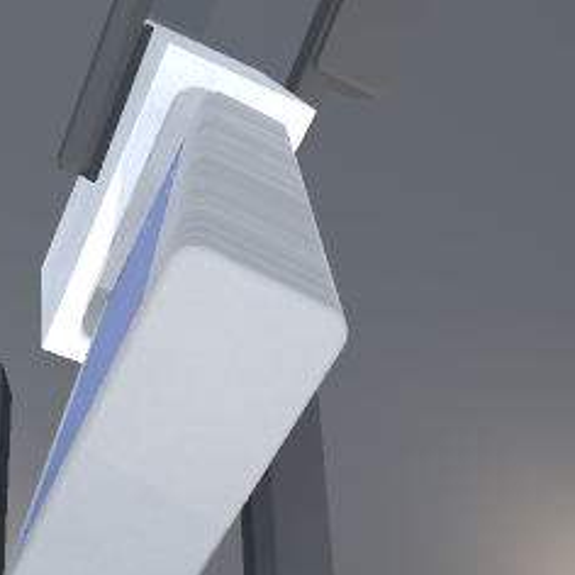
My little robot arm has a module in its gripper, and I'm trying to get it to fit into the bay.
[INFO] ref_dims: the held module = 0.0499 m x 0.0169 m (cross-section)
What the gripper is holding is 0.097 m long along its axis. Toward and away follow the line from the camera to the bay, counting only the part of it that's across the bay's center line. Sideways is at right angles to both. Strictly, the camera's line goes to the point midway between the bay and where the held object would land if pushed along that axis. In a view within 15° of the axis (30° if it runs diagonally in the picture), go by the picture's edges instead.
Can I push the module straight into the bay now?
No. Swing the module's rear end 9° right and 6° away from the camera, pivoting on its tip. Move the module 3.2 mm left and 1.0 mm away from the camera. Then push it straight in.
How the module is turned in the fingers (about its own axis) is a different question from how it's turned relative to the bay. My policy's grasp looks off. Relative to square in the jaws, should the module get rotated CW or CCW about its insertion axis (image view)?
CCW
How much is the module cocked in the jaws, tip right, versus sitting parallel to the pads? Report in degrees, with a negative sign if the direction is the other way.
6
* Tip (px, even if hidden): (188, 232)
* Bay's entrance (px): (171, 236)
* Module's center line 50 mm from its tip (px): (172, 328)
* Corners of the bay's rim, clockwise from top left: (184, 85), (277, 127), (161, 366), (76, 335)
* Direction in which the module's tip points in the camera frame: [0.11, -0.47, 0.88]
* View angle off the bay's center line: 19°
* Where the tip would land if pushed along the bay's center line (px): (184, 224)
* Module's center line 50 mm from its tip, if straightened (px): (238, 338)
